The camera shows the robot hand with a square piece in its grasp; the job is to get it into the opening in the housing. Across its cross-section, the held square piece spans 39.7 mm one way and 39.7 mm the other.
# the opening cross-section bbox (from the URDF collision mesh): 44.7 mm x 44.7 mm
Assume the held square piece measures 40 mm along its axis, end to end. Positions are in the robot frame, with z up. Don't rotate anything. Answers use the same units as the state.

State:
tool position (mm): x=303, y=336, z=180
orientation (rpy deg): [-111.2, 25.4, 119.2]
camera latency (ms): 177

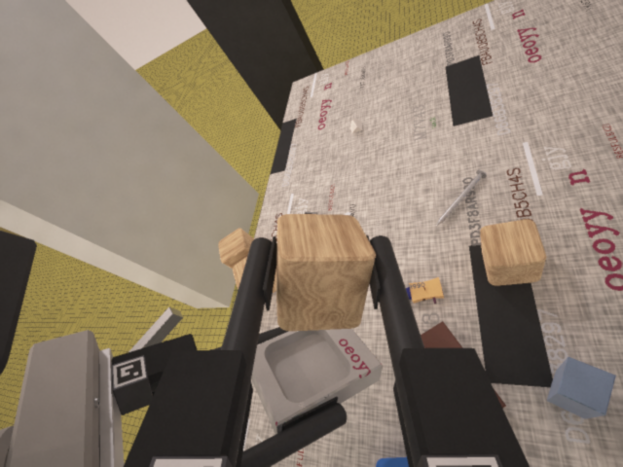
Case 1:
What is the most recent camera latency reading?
177 ms
